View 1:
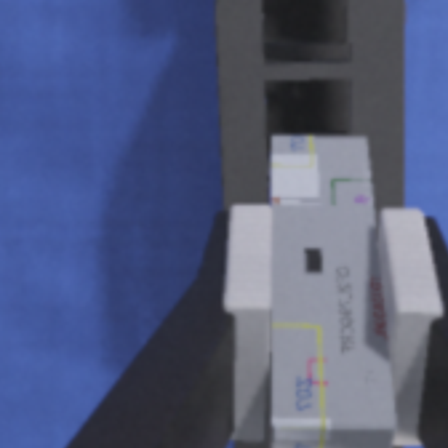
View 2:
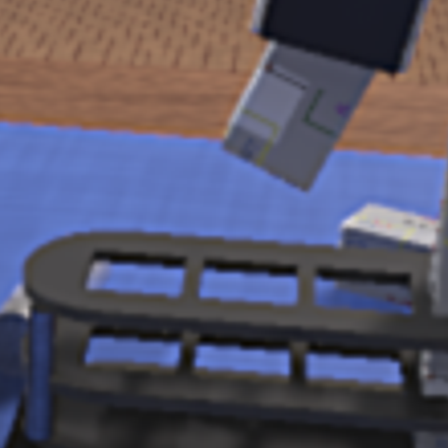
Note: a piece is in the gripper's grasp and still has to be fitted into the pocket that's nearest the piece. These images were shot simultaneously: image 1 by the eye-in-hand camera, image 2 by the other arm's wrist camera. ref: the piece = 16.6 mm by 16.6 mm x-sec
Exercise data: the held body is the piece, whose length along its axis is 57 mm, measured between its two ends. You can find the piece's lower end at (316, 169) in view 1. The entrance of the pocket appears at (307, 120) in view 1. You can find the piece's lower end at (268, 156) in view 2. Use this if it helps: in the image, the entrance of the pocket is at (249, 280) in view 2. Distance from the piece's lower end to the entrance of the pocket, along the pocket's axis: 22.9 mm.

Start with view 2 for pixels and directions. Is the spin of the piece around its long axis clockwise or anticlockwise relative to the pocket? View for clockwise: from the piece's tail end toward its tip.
clockwise
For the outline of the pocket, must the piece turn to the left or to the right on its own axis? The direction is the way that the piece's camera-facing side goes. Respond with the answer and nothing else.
right
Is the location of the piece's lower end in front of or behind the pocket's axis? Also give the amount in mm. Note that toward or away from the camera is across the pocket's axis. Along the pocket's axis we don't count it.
0.8 mm behind
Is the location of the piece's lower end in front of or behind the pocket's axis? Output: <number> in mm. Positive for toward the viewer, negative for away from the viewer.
-0.8
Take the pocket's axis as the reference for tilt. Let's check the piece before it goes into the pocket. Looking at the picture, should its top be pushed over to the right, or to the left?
Left
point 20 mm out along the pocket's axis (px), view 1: (311, 155)
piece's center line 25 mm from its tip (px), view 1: (321, 277)
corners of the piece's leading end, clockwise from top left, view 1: (274, 135), (363, 137), (356, 200), (271, 198)
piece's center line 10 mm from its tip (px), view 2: (295, 105)
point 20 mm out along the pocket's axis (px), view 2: (257, 173)
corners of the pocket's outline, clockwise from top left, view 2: (204, 257), (298, 265), (296, 304), (197, 296)
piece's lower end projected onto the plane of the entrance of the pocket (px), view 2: (257, 279)
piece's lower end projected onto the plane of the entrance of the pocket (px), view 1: (312, 127)
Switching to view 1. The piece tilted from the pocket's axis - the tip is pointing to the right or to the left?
right
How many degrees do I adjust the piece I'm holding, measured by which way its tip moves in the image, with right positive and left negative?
-2.3°
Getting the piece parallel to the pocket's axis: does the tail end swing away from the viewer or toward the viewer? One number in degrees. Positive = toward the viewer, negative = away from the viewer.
22.7
